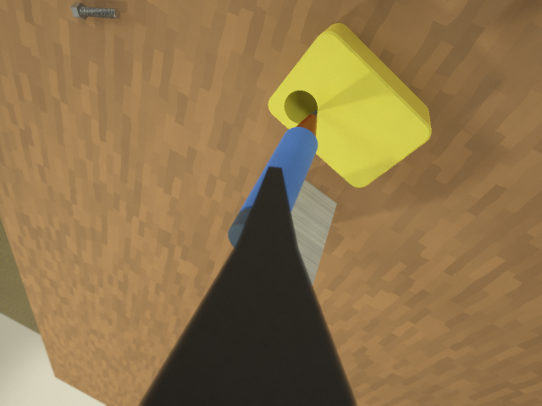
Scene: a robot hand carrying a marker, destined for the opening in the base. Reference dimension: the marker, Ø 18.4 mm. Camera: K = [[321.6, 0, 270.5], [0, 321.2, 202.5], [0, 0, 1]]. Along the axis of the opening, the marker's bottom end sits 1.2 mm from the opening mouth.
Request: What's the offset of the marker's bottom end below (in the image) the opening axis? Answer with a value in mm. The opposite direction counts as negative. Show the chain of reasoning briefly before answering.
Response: Leading end at x=315, y=111, opening at x=300, y=107
Gap along the axis ≈ 1.2 mm
Pushed straight in, it lands at x=316, y=110
Its miss has a component of 1.1 px down in the image
Scale that way ≈ 1.67 px/mm
Offset = 1.1 / 1.67 = 0.7 mm
Answer: +0.7
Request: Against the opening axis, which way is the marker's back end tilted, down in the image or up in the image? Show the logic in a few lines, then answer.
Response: Leading end at x=315, y=111
50 mm back along its center line: x=291, y=160
If it were straight, that would be at x=292, y=149
The difference has a component of 11.0 px down in the image
At about 1.91 px/mm, that's 11.0 / 1.91 = 5.8 mm
Its back end leans asin(5.8 / 50) = 7° that way, so its leading end points up in the image
Answer: down
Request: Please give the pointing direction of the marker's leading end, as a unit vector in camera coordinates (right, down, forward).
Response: [0.32, -0.65, 0.68]
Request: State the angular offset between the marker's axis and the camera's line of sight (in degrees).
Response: 29°
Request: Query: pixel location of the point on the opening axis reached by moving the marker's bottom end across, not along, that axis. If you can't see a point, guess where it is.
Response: x=300, y=108
